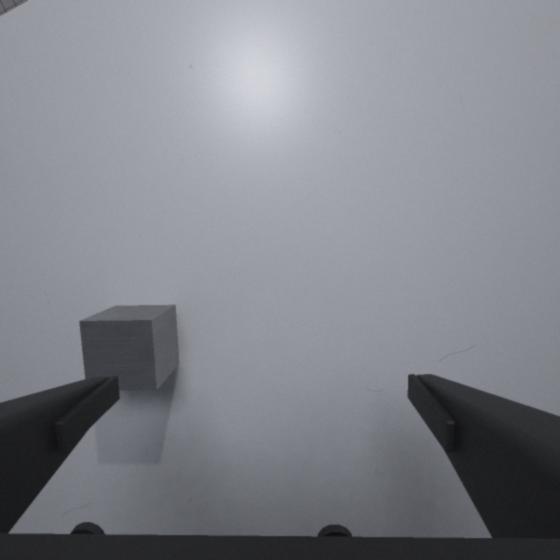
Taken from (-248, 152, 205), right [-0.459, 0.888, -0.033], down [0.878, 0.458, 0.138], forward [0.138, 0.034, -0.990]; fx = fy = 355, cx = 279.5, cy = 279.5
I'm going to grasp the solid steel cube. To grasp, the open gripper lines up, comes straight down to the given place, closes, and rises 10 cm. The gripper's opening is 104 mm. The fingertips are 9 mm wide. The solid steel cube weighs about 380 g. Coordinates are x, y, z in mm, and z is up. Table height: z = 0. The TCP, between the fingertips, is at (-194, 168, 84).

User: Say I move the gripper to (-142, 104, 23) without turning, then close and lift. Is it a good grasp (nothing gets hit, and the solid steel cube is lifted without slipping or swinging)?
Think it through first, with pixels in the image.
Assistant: Open fingertips: (29, 364) and (217, 363)
Their height above the table: 23 mm
Way in: clear.
The fingers overlap it by 14 mm from their tips.
Width at the pads: 36 mm
Once gripped, the pads press on it head-on.
Weight: about 380 g
Center of mass: (134, 344), 10 mm horizontally from the middle of where it's gripped
The pads can hold that.
Answer: Yes.
